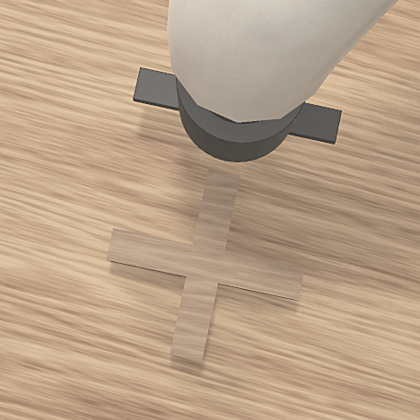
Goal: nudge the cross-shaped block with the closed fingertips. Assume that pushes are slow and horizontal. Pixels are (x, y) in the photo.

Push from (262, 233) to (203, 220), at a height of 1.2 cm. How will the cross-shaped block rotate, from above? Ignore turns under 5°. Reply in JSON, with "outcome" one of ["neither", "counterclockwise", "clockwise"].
{"outcome": "counterclockwise"}

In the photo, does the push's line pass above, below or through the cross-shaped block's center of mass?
Above it
